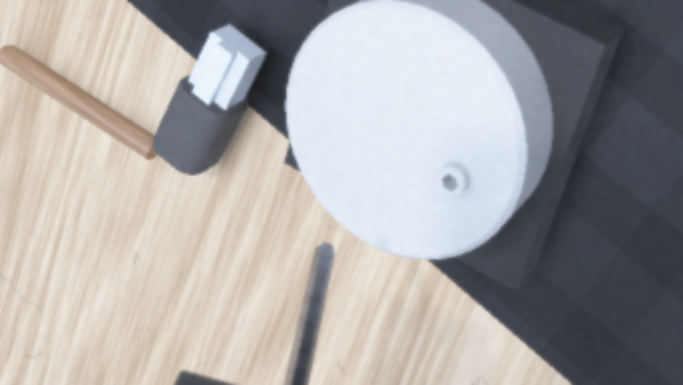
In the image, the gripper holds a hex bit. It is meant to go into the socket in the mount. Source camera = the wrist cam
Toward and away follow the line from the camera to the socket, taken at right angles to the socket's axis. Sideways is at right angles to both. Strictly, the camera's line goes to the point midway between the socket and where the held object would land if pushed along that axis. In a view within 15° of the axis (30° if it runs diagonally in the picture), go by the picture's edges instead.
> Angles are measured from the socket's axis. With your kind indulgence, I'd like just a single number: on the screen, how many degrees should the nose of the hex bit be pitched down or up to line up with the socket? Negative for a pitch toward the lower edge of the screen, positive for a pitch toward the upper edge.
-21°
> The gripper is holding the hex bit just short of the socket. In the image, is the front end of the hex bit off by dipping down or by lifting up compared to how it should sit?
up
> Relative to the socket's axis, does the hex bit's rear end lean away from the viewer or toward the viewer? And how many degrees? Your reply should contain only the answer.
16° toward
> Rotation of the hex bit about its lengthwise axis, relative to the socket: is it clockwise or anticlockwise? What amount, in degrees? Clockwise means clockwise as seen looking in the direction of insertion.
Hard to tell from this view: somewhere between 18° clockwise and 15° anticlockwise. I'd look again from closer, or from another side.
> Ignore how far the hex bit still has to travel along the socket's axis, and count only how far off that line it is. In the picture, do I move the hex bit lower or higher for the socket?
Move it lower in the picture.
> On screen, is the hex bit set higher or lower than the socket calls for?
higher
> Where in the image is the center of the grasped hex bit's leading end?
(325, 250)
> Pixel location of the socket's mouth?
(449, 182)
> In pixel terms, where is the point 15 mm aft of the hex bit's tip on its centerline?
(313, 306)
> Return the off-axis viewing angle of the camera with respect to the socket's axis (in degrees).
37
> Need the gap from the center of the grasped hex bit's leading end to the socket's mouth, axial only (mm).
37.9
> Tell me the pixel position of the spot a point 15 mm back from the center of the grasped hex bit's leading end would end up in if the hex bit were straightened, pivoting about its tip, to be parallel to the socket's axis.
(269, 296)
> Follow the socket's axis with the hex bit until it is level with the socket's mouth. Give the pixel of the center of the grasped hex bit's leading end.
(434, 158)
